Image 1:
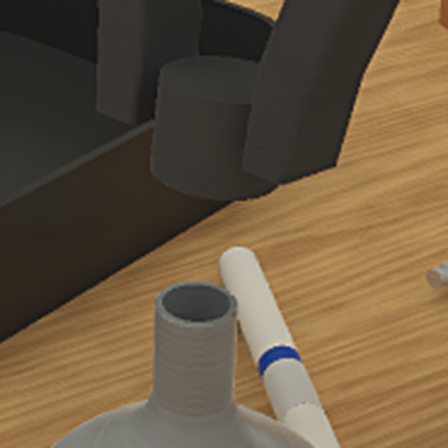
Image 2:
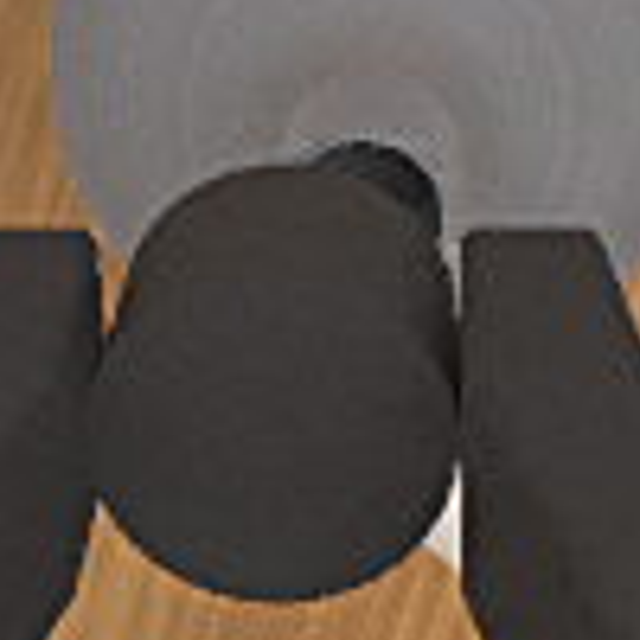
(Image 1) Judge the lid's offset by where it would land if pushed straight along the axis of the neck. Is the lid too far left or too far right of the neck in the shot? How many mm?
Right, 2 mm
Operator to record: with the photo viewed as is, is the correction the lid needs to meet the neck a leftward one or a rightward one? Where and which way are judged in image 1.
Leftward
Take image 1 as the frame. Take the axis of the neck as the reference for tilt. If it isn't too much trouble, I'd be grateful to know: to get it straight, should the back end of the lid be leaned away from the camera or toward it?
Toward
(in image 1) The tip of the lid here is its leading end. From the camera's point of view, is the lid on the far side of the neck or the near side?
The near side
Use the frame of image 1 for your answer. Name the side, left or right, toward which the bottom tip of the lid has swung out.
left
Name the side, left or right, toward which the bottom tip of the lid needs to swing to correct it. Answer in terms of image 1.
right
